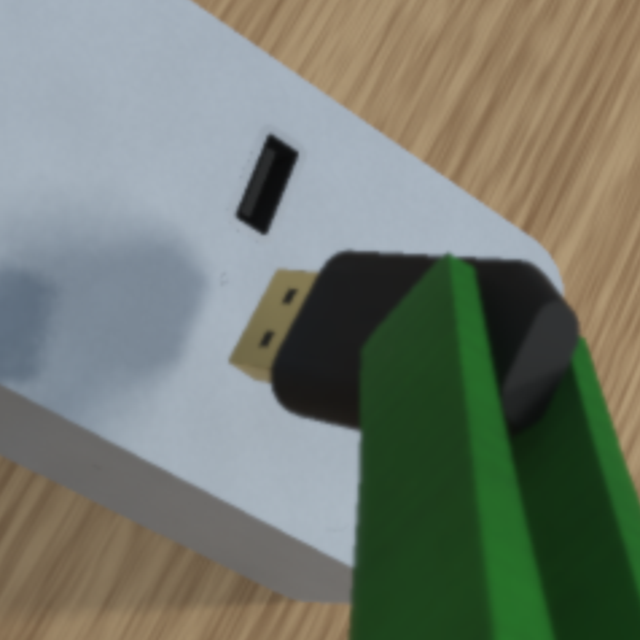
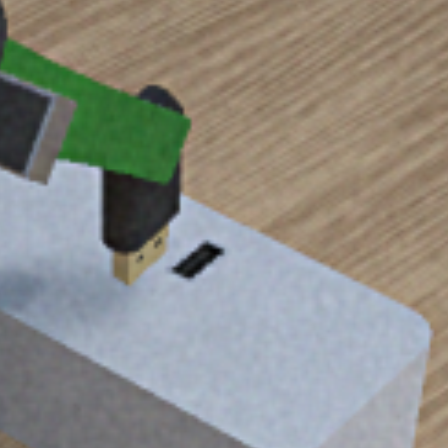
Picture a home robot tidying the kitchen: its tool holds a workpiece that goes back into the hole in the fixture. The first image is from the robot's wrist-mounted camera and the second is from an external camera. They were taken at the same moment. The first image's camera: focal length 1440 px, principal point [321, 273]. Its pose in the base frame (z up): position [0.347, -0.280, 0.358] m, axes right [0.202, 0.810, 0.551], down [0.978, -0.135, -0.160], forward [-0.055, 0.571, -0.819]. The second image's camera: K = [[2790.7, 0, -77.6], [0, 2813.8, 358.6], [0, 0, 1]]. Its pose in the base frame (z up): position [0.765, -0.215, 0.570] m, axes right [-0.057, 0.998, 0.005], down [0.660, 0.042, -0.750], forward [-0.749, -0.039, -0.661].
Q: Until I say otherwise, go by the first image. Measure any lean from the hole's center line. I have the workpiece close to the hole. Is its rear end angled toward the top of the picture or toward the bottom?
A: Bottom
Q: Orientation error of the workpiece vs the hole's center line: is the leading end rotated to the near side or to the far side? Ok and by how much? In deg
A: 4° to the far side
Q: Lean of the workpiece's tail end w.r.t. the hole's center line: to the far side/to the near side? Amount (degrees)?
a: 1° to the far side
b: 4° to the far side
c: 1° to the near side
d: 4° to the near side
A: d
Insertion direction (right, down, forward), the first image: [-0.55, 0.16, 0.82]
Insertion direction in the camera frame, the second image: [-0.01, 0.75, 0.66]
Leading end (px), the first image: [266, 324]
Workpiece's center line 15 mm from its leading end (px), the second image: [141, 213]
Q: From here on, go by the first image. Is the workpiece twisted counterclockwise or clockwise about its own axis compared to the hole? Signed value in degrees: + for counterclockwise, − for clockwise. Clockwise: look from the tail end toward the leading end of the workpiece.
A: -2
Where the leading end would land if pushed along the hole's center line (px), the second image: [136, 314]
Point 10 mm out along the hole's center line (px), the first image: [311, 166]
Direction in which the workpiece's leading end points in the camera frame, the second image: [0.05, 0.60, 0.80]
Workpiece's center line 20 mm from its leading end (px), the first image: [369, 339]
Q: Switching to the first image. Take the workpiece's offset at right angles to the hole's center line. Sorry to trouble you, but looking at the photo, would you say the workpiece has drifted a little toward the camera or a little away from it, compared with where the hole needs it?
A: toward
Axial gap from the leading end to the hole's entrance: 13.1 mm
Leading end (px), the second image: [139, 263]
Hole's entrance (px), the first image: [267, 184]
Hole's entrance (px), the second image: [197, 260]
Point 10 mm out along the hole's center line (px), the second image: [201, 222]
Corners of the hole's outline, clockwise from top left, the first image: [268, 131], [299, 152], [266, 237], [233, 217]
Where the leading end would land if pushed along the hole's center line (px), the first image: [208, 338]
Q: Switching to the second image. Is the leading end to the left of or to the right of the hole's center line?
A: Left
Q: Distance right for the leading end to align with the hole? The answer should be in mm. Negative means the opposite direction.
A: 11.5
